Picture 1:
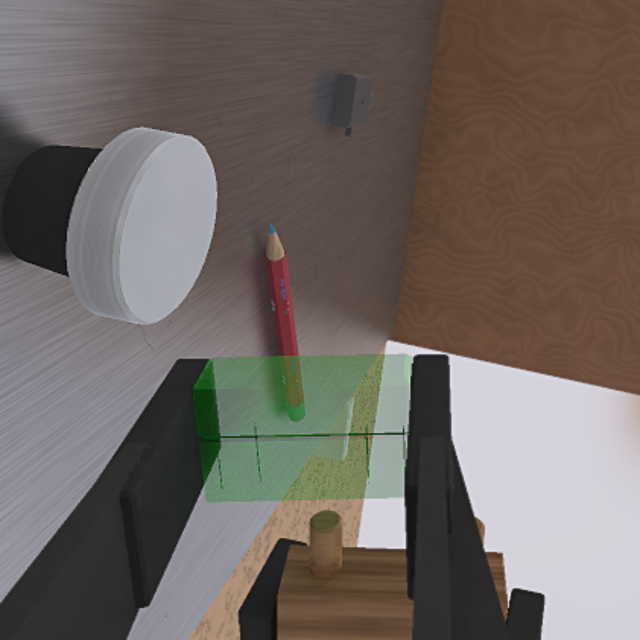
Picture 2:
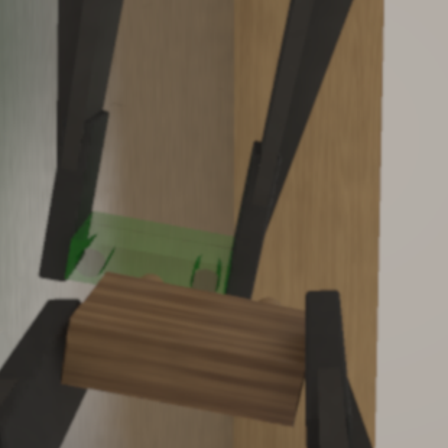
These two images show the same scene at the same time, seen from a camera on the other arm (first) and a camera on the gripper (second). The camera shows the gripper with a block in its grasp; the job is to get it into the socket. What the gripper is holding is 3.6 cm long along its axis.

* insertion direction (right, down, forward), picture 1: [-0.01, -0.96, -0.29]
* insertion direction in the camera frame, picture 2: [-0.08, -0.19, 0.98]
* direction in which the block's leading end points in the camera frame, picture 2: [-0.02, -0.17, 0.99]
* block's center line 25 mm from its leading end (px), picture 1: (392, 627)
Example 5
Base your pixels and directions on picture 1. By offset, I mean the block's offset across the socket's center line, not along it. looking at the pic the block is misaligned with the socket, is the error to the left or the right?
to the right
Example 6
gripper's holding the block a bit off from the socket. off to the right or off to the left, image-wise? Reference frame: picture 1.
to the right
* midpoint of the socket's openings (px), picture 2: (148, 273)
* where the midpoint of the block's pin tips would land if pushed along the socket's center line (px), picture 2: (212, 282)
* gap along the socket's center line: 9.0 mm
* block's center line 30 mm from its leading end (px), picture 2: (188, 359)
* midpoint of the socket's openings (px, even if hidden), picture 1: (314, 481)
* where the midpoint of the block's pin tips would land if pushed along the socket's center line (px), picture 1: (396, 481)
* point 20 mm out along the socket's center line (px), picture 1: (320, 569)
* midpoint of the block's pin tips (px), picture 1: (397, 521)
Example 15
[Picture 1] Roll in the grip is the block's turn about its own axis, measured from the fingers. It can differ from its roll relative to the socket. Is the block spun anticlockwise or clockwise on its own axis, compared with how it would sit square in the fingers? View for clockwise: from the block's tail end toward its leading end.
clockwise
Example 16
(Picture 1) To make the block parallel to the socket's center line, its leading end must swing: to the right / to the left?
left
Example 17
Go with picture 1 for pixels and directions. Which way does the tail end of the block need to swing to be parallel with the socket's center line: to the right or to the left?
right
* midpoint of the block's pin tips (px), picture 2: (210, 297)
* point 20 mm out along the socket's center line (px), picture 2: (133, 308)
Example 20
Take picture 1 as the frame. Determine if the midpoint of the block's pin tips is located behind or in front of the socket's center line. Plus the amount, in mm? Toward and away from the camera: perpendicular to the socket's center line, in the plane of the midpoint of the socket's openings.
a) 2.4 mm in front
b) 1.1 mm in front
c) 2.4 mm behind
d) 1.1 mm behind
a
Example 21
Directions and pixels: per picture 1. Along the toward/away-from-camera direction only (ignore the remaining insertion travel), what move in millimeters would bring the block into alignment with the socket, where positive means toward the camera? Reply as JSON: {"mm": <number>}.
{"mm": -2.4}
